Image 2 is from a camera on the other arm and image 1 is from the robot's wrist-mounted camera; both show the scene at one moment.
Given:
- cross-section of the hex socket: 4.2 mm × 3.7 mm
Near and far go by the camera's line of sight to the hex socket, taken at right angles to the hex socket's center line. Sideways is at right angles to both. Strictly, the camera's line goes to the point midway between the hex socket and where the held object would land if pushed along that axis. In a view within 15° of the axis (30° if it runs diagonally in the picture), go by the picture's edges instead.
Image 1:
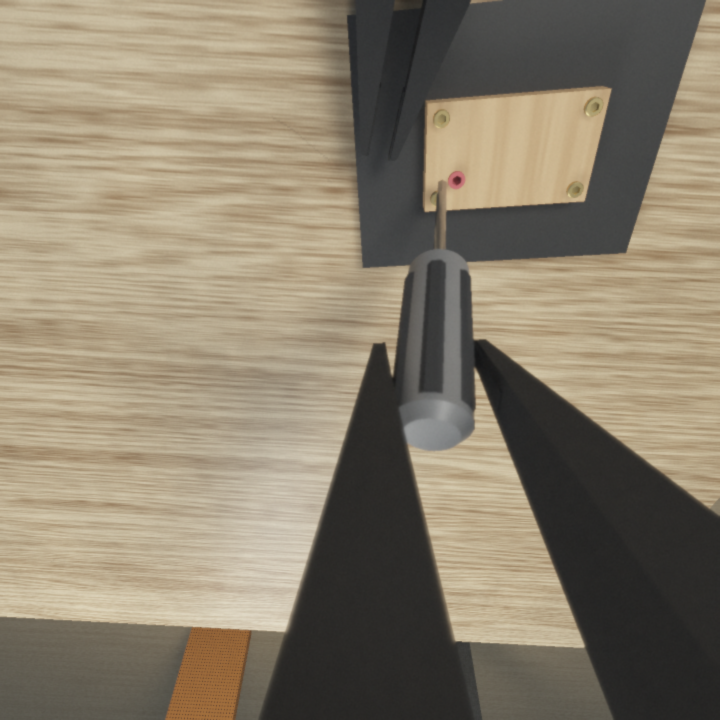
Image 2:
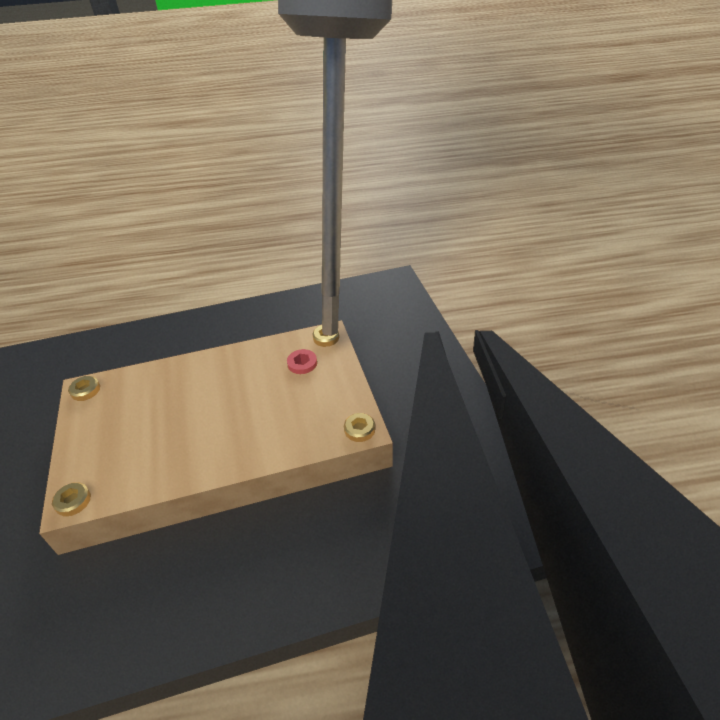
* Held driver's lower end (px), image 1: (442, 183)
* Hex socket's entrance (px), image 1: (456, 180)
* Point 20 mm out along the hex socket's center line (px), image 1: (465, 195)
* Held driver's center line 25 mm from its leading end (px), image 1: (440, 215)
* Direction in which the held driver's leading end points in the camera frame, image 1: [0.16, -0.74, 0.66]
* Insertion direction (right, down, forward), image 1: [0.03, -0.61, 0.79]
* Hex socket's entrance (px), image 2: (301, 359)
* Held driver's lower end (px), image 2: (329, 332)
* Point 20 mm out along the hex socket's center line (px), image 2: (290, 291)
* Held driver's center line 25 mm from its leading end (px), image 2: (331, 226)
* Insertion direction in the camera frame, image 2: [0.05, 0.72, 0.69]
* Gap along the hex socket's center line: 7.4 mm
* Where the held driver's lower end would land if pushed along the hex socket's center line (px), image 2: (332, 355)
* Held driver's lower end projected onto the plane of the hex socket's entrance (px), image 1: (439, 178)
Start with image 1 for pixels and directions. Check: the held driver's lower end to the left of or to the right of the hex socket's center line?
Left
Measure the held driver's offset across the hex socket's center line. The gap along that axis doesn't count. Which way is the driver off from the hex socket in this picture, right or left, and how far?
Left, 5.8 mm
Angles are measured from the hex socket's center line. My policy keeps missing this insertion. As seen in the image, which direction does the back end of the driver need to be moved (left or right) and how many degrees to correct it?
Right, 12 degrees
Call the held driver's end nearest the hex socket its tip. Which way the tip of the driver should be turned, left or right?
It should be turned to the left.
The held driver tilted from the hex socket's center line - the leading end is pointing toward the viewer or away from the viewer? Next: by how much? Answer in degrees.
5° toward
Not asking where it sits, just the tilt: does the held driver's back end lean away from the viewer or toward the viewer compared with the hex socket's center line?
Away
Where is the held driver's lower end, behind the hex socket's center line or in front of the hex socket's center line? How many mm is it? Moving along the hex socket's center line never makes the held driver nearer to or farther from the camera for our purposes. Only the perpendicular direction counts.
4.6 mm in front
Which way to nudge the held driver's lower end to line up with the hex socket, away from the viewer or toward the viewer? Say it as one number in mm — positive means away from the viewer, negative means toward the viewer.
+4.6
